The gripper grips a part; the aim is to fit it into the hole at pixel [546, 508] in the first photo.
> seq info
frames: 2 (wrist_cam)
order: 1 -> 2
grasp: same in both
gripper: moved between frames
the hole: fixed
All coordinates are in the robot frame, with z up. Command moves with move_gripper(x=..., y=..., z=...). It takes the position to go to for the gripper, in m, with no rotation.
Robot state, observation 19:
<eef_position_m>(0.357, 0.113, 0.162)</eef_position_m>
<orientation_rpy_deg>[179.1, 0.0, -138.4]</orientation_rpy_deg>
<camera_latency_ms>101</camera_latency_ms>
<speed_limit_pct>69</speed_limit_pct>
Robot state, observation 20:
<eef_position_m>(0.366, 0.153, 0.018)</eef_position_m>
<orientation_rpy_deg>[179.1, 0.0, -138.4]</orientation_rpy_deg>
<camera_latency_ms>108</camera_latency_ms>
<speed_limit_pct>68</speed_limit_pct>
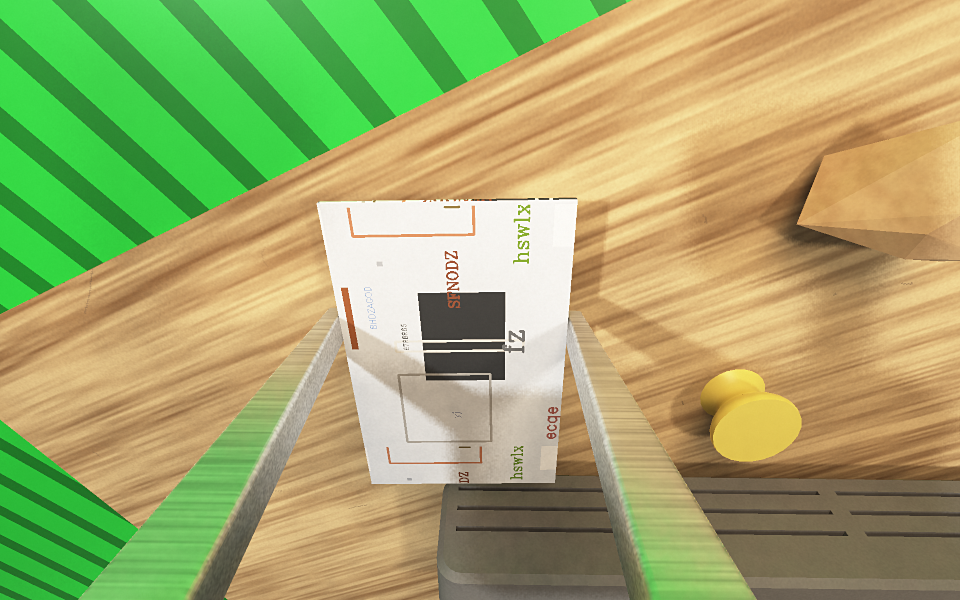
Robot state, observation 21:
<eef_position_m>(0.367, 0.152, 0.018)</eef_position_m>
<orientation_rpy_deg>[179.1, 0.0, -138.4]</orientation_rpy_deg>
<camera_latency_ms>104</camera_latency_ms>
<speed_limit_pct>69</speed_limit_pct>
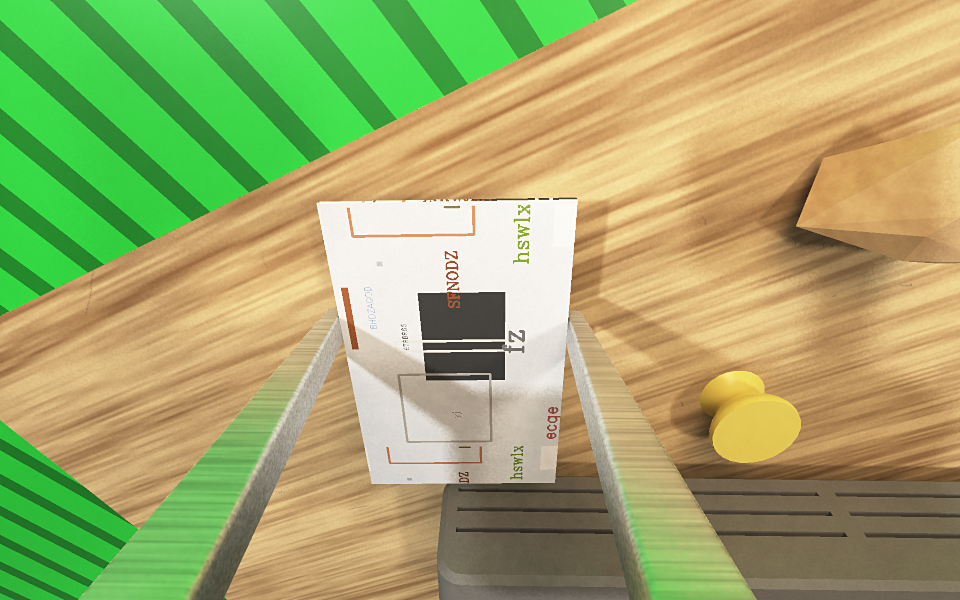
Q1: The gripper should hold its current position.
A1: move_gripper(x=0.367, y=0.152, z=0.018)
